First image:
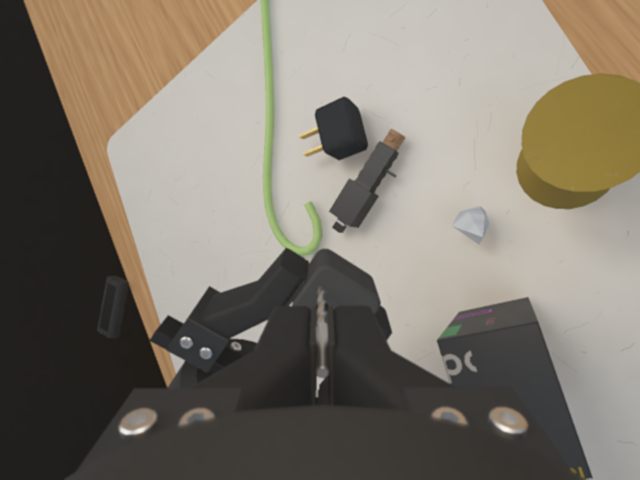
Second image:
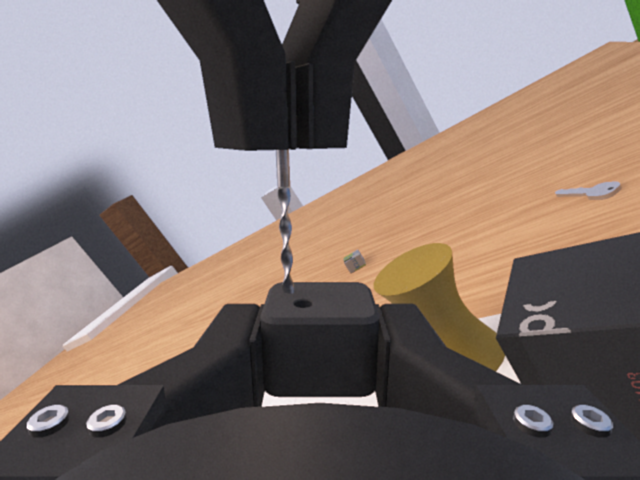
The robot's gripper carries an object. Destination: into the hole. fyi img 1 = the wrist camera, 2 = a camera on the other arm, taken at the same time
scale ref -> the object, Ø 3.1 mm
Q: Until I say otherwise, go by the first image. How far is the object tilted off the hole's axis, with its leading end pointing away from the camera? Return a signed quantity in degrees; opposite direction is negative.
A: 1.7
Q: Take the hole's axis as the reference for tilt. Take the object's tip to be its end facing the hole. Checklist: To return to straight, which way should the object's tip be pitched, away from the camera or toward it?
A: The tip should be pitched 1.7° toward the camera.
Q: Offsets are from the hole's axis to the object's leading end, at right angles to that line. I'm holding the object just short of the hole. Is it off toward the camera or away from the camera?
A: It's off toward the camera.
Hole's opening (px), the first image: (322, 307)
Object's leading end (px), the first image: (322, 289)
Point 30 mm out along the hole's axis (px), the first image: (322, 358)
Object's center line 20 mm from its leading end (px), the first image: (322, 316)
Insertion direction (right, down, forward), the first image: [0.00, -0.30, 0.95]
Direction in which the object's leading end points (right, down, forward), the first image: [0.00, -0.27, 0.96]
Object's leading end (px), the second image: (288, 292)
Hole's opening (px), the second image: (303, 303)
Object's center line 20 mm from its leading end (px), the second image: (284, 213)
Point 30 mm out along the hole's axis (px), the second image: (301, 174)
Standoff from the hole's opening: 0.0 cm
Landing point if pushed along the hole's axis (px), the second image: (288, 292)
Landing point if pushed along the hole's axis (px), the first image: (322, 289)
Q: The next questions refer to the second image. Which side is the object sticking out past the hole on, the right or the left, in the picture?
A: left
